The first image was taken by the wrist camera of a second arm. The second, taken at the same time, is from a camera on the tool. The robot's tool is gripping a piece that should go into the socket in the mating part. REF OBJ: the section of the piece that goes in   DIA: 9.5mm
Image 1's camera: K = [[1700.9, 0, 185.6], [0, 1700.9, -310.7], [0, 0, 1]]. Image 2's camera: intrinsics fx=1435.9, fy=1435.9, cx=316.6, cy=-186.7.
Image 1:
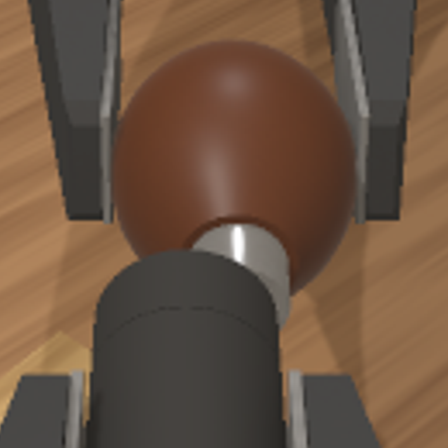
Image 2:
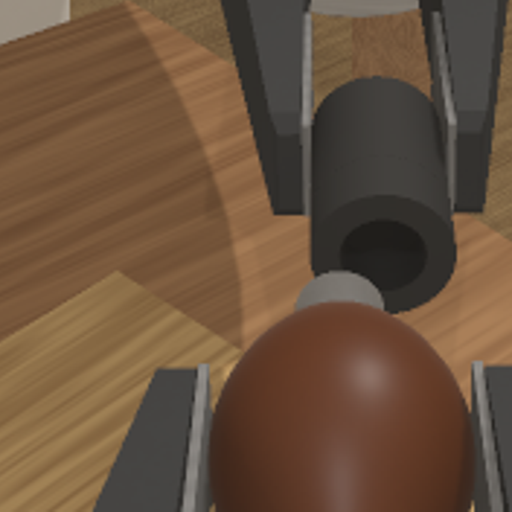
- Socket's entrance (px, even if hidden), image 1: [186, 324]
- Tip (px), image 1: [239, 309]
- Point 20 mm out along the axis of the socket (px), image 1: [186, 182]
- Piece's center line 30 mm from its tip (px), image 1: [231, 116]
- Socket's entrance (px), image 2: [383, 256]
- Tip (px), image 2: [339, 305]
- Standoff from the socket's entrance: 5 mm
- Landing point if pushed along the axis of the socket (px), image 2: [339, 275]
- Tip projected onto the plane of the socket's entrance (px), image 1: [241, 347]
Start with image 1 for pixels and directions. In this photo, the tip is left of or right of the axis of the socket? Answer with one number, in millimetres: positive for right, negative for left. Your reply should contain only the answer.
5
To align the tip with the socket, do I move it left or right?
Left
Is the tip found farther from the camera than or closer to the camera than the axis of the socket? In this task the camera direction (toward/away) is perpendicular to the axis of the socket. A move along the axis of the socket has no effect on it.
Farther
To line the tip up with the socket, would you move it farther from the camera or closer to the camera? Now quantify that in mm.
Closer, 3 mm
